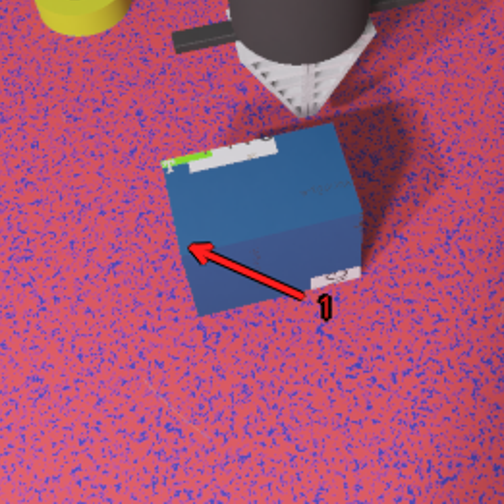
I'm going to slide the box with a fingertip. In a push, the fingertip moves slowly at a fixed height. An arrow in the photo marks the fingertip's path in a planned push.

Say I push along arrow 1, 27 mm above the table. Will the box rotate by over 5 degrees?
Yes
